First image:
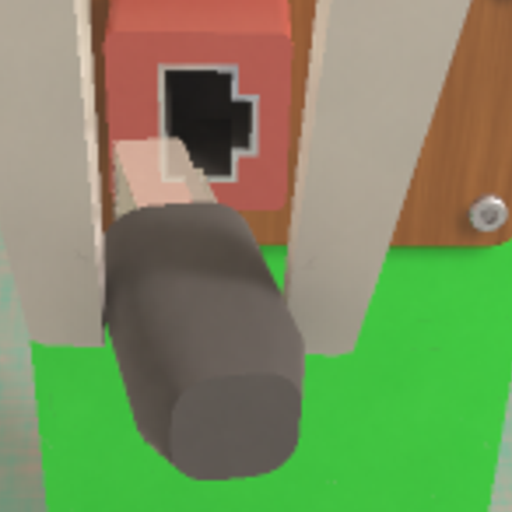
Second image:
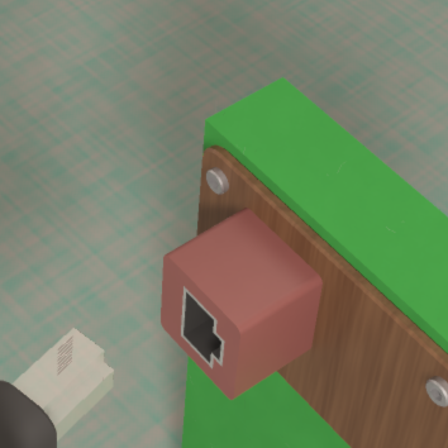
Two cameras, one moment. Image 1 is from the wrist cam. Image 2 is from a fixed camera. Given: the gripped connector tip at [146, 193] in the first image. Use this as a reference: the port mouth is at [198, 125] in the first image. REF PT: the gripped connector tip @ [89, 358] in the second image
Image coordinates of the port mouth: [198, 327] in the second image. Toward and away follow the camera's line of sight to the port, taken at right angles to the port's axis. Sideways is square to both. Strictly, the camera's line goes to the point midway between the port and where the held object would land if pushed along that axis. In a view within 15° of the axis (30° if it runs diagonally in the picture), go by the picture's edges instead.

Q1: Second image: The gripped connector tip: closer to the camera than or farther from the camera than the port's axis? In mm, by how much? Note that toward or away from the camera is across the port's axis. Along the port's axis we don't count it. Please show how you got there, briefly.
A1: The second image: tip at [89, 358], port at [198, 327]
The first image: tip at [146, 193], port at [198, 125]
Let g be the gap along the axis, d the offset away from the second image's camera, and s the offset downward in the second image
s ≈ -5.1 mm
In the second image it looks 17.8 mm out along the axis: 0.92 g + 0.4 d = 17.8
In the first image it looks 6.7 mm out along the axis: 0.42 g + 0.81 d + 0.41 s = 6.7
Solving: g = 18.9 mm, d = 1.1 mm
Answer: Farther, 1.1 mm

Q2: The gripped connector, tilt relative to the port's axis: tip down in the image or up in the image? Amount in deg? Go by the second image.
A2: Up, 11°

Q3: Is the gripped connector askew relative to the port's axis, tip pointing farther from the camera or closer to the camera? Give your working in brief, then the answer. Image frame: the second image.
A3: If it were straight, the gripped connector would be seen about 71° from end-on
It's seen about 65° from end-on
Its rear end leans 71 - 65 = 6° closer to the camera, so its tip points farther from the camera
Answer: Farther

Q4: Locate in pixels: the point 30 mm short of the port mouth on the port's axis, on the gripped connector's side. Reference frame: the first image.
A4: [194, 264]

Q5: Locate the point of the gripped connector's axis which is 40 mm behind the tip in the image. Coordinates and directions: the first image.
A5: [235, 427]

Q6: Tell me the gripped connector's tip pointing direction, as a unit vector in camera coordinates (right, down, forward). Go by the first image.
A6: [-0.22, -0.65, 0.73]

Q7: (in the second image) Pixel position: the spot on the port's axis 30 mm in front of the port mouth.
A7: [51, 418]

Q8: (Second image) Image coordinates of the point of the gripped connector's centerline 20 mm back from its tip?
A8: [4, 437]

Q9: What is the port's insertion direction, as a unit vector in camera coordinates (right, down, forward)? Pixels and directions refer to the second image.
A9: [0.81, -0.42, 0.41]

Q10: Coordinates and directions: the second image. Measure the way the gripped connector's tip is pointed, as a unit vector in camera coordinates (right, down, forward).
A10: [0.66, -0.53, 0.53]

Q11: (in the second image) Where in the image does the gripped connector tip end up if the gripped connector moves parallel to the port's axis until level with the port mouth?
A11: [180, 303]

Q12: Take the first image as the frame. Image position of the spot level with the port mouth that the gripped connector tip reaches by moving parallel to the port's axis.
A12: [153, 111]

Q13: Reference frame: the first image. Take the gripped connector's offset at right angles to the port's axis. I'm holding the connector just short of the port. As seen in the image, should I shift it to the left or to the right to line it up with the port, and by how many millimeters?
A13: To the right, 5.0 mm

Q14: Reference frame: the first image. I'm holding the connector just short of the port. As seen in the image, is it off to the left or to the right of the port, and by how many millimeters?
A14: To the left, 5.0 mm
